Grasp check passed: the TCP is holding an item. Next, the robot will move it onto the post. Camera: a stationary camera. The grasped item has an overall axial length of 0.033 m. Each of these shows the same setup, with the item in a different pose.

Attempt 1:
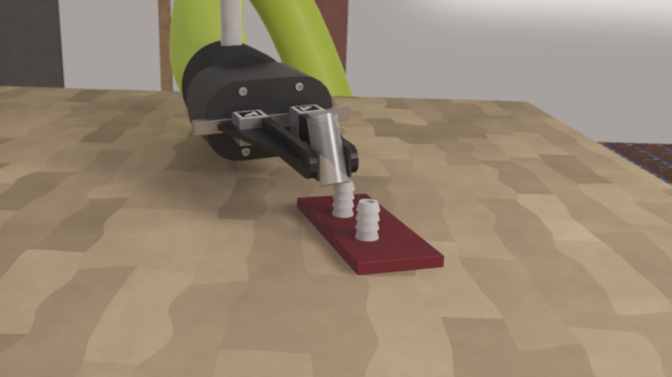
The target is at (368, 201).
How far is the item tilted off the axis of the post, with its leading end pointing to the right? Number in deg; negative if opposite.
11.4

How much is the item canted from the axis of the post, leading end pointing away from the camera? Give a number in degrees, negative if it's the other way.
-18.7

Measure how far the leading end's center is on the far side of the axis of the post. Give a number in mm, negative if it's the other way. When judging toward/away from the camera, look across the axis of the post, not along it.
13.0

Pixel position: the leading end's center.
(332, 184)

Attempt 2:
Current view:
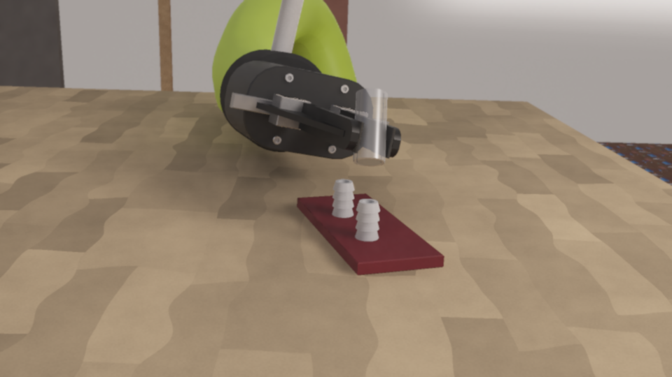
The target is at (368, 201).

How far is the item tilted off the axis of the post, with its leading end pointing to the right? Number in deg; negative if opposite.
0.4

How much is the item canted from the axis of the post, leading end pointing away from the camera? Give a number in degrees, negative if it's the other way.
-29.4

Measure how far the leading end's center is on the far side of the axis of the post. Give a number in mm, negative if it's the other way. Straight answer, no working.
2.0

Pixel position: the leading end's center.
(369, 162)

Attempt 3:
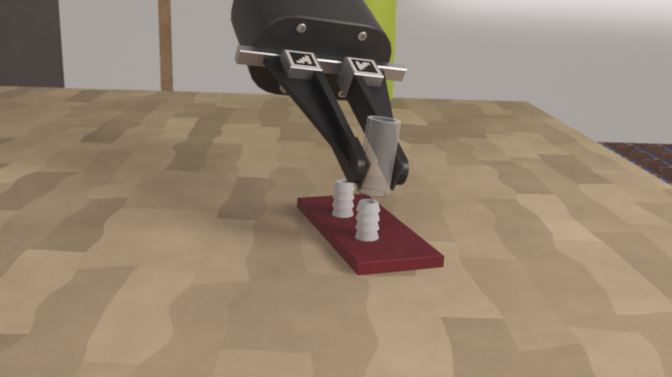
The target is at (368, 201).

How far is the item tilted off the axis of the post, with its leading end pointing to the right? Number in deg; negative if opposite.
-6.3

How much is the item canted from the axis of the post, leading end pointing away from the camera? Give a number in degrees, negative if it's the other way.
-1.9

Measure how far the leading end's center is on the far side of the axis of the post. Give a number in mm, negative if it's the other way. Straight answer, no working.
-9.5

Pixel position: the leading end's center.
(372, 192)

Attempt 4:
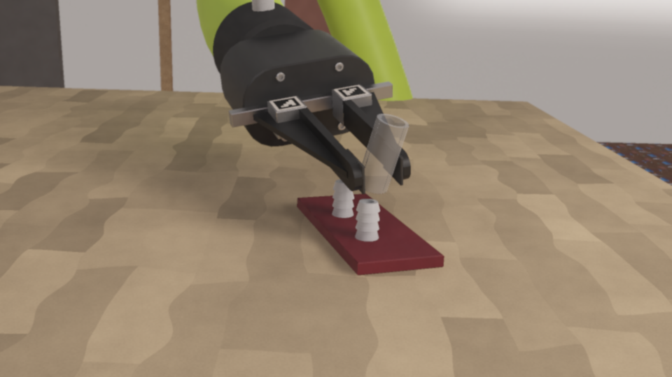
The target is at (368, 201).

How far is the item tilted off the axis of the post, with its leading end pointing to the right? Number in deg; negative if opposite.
-13.9

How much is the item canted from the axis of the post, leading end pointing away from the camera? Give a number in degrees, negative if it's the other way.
9.4

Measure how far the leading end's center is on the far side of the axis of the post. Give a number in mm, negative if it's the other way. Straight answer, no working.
1.0

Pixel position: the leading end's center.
(371, 186)

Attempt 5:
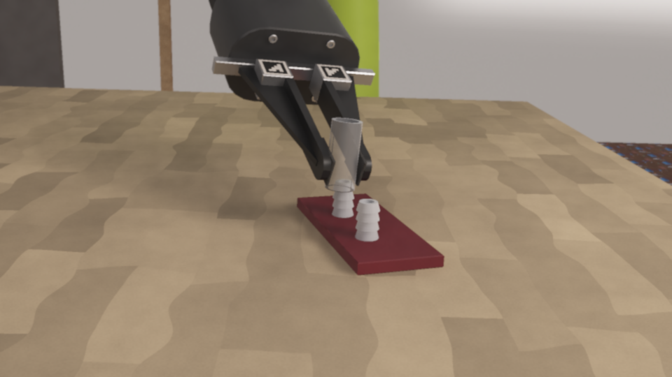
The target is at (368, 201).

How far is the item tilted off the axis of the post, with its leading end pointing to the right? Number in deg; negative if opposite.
-4.5

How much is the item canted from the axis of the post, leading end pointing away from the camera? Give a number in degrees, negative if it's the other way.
-2.2

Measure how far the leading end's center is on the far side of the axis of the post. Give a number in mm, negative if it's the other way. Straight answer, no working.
15.9

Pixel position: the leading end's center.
(339, 188)

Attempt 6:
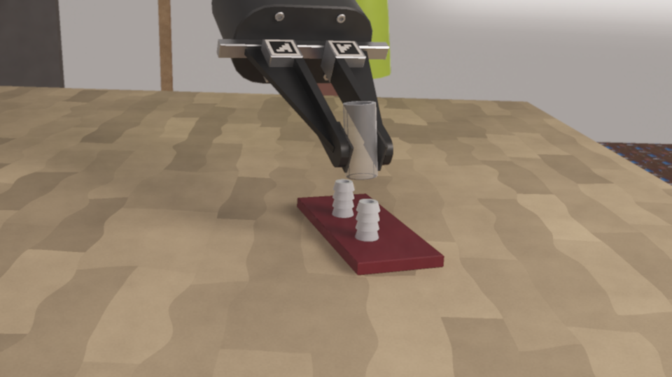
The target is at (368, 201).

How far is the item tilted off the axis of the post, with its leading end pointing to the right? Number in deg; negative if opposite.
4.2

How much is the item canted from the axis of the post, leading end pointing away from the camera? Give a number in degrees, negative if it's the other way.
-2.3

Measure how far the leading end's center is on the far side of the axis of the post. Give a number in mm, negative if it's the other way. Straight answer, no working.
-2.5

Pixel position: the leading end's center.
(361, 176)

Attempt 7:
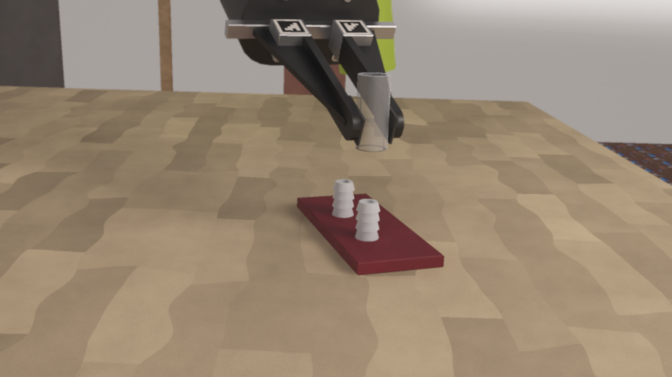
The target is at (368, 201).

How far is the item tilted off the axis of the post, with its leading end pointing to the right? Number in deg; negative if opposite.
0.0

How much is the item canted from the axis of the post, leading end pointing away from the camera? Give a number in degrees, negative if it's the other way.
0.0

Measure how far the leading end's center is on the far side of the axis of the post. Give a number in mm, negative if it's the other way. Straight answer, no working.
0.0

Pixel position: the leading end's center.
(371, 148)

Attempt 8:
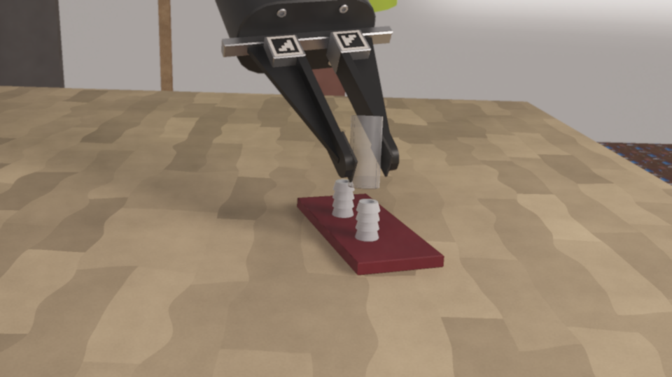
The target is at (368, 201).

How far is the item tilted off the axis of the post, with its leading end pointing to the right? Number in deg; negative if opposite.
-0.2

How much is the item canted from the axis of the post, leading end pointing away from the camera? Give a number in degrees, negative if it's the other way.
-10.7

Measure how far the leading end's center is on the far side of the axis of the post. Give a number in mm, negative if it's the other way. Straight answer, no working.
5.6

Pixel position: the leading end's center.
(363, 187)
